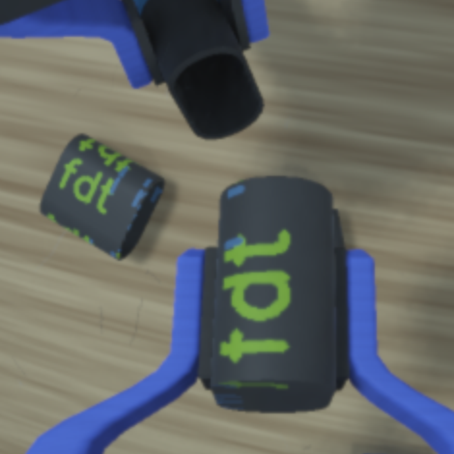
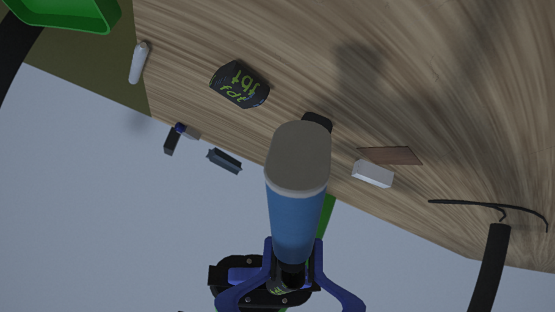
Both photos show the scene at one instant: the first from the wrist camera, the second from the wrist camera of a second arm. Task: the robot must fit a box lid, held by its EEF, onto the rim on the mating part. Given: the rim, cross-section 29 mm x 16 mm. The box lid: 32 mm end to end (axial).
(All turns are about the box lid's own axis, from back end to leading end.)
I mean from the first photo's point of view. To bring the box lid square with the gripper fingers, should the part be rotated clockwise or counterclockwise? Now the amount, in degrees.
0 deg
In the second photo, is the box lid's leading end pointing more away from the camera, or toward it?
toward
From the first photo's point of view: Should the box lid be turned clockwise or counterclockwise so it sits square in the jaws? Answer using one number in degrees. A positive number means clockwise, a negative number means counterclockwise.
0
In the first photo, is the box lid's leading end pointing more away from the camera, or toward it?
away
